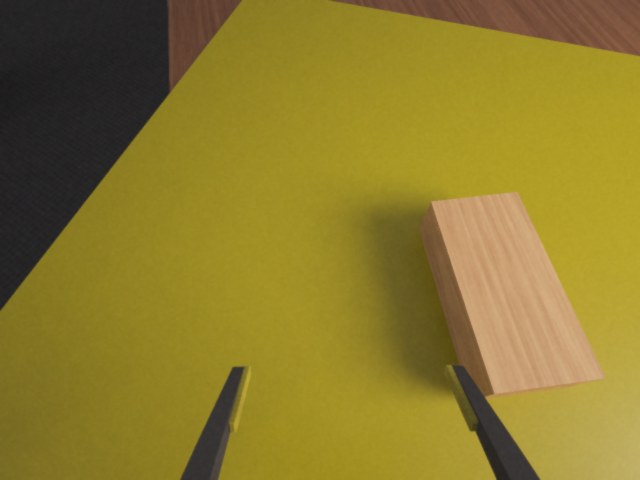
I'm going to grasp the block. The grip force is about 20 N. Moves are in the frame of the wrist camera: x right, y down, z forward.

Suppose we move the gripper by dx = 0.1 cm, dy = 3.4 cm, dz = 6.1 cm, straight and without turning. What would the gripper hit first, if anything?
The table

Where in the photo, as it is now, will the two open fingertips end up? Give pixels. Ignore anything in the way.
(271, 391) and (410, 390)

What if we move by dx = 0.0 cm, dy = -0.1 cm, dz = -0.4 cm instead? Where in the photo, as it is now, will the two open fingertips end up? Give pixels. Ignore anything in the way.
(248, 370) and (448, 370)

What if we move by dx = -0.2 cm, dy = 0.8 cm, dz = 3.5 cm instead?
(258, 362) and (416, 361)

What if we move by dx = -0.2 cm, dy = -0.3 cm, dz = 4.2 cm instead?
(262, 335) and (414, 334)
